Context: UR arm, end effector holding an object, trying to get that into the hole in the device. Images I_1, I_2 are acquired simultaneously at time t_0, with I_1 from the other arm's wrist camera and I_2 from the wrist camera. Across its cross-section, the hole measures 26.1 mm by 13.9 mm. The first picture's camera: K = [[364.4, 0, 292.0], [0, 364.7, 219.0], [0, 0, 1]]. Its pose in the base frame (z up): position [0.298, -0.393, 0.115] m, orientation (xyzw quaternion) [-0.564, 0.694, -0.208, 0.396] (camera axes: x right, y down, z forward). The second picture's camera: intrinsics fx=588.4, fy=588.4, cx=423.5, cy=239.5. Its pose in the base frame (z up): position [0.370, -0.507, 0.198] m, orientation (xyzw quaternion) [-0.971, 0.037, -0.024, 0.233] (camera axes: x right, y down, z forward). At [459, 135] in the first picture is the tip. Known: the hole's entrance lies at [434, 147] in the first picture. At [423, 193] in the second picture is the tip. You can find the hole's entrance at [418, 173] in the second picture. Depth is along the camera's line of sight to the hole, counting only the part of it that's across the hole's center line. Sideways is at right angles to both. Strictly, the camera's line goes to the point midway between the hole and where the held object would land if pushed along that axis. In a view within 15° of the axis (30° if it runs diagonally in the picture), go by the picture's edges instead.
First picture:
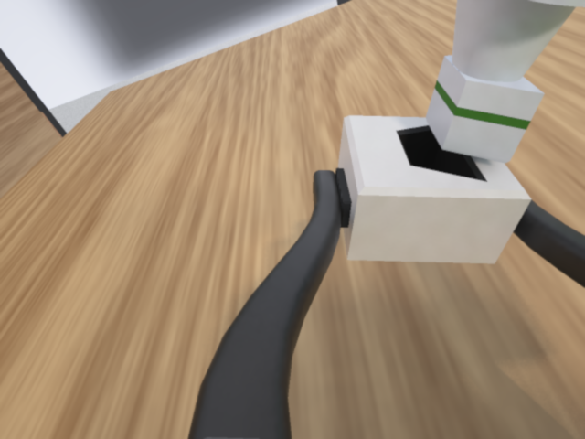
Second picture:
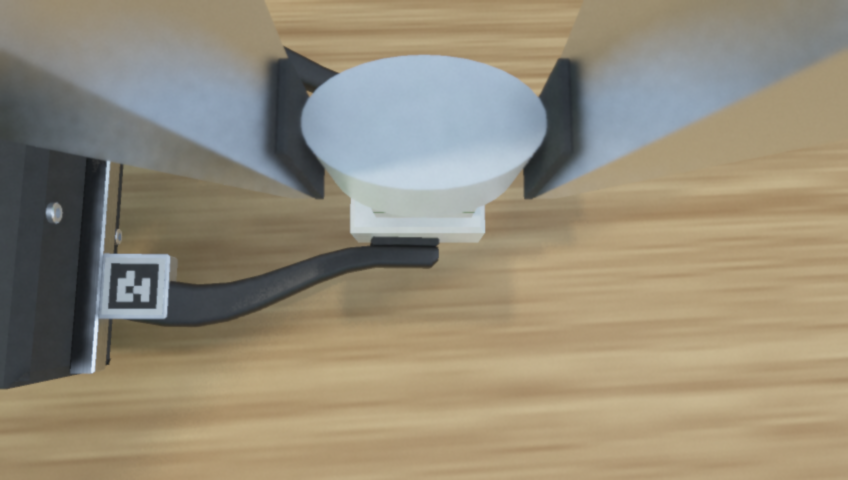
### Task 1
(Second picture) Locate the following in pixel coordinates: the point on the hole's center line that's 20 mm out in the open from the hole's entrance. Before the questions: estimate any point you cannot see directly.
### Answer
[417, 153]
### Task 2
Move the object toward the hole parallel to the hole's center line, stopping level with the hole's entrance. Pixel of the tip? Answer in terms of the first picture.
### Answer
[456, 145]
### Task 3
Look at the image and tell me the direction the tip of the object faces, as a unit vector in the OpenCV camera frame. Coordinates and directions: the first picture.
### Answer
[-0.05, 0.75, 0.66]
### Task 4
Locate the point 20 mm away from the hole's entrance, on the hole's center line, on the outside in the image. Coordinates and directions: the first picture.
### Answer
[459, 65]
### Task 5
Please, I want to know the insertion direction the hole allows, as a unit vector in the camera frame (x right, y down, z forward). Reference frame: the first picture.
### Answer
[-0.02, 0.75, 0.66]
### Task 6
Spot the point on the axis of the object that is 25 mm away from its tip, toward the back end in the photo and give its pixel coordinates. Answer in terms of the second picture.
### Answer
[423, 172]
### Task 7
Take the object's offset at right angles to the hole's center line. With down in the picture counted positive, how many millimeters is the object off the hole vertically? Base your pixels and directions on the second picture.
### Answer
6 mm
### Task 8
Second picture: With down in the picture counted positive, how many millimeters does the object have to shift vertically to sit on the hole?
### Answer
-6 mm
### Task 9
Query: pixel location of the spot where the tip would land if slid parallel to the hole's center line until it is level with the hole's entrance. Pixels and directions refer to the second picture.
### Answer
[423, 195]
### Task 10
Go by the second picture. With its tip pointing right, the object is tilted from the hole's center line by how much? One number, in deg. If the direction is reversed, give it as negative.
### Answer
-0.1
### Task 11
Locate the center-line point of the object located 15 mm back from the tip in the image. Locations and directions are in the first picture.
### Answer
[483, 74]
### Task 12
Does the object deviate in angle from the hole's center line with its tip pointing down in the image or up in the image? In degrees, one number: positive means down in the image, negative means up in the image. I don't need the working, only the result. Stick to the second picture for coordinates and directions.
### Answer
-1.7
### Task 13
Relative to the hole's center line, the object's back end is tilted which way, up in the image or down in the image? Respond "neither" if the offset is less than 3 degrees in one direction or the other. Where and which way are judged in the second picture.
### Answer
neither
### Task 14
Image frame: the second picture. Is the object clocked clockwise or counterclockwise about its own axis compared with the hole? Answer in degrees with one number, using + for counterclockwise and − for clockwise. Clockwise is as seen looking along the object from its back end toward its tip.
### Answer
0.0
